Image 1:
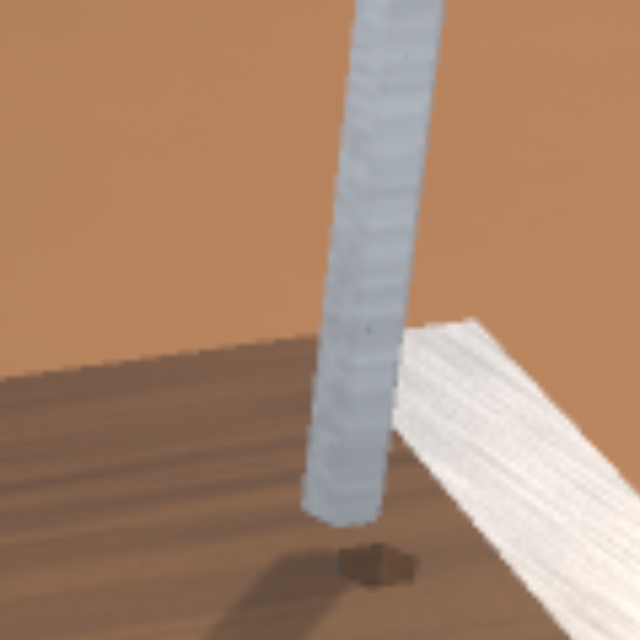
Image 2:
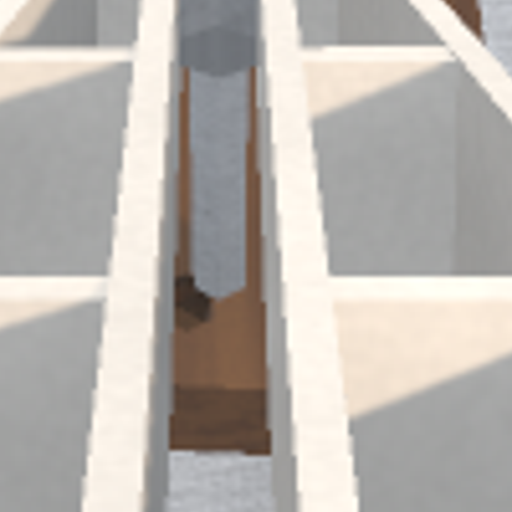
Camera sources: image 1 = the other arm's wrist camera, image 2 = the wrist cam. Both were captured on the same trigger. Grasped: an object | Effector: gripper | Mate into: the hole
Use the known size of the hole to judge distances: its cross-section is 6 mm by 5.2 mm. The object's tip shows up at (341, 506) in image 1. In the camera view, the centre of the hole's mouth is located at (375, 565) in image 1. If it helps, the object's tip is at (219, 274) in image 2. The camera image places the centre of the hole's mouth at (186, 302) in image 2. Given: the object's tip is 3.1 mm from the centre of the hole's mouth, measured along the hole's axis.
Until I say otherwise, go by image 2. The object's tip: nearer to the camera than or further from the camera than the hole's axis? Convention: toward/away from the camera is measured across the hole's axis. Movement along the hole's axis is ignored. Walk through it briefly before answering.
Image 2: lower end at (219, 274), hole at (186, 302)
Image 1: lower end at (341, 506), hole at (375, 565)
Let g be the gap along the axis, d the offset away from image 2's camera, and s the offset to the right in image 2
s ≈ 2.5 mm
In image 2 it looks 3.1 mm out along the axis: 0.47 g + 0.88 d - 0.01 s = 3.1
In image 1 it looks 3.7 mm out along the axis: 0.86 g - 0.11 d + 0.5 s = 3.7
Solving: g = 3.1 mm, d = 1.9 mm
Final answer: further
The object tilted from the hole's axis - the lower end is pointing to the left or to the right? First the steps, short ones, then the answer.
Lower end at (219, 274)
30 mm back along its center line: (218, 98)
If it were straight, that would be at (260, 99)
The difference has a component of 41.2 px to the left
At about 11.77 px/mm, that's 41.2 / 11.77 = 3.5 mm
Its top leans asin(3.5 / 30) = 7° that way, so its lower end points to the right
Final answer: right
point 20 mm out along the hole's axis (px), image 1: (394, 284)
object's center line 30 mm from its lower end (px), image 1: (389, 96)
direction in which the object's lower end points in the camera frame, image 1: [-0.03, 0.79, 0.61]
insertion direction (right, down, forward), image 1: [0.00, 0.86, 0.52]
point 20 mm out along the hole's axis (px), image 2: (210, 192)
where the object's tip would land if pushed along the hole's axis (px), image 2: (215, 290)
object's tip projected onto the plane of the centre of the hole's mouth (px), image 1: (339, 547)
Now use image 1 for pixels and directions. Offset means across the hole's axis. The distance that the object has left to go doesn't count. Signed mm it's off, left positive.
2.4 mm
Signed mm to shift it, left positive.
-2.4 mm
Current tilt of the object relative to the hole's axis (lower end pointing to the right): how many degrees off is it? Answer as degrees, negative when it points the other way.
-3
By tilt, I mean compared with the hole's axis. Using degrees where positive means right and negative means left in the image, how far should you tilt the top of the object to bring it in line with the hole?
-3°
